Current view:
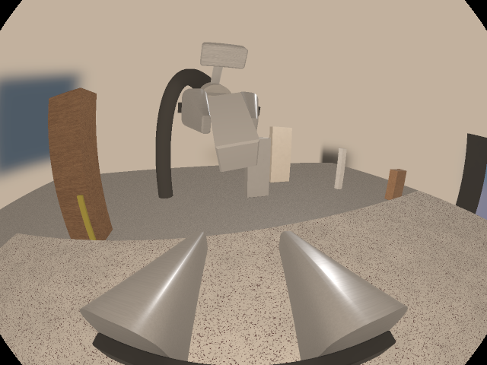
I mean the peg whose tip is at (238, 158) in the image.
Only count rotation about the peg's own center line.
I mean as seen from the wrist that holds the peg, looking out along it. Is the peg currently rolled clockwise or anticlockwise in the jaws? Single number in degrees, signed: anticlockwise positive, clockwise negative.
-13
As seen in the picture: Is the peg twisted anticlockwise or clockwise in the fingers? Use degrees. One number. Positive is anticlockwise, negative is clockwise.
13
